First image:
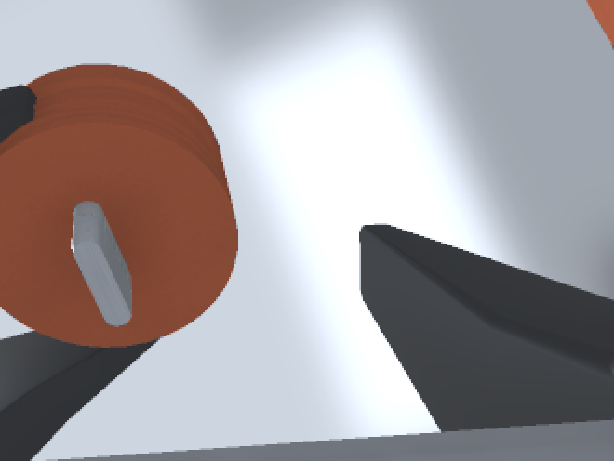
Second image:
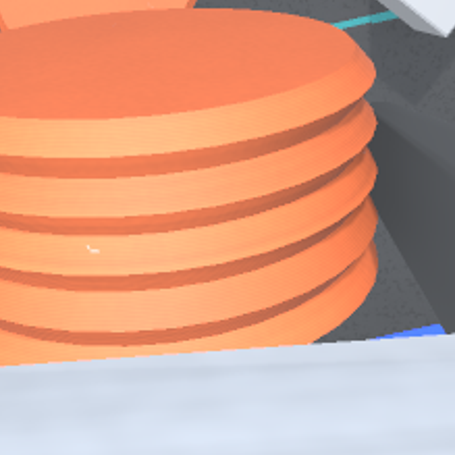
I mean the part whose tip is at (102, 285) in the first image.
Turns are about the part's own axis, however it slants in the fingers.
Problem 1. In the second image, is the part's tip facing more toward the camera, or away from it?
Away

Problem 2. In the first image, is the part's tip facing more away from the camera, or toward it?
Toward

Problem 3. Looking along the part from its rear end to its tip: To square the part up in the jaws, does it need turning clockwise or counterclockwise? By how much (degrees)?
Clockwise, 14°

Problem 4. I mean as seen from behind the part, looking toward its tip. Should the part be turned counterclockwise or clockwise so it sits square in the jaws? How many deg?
Clockwise, 14°
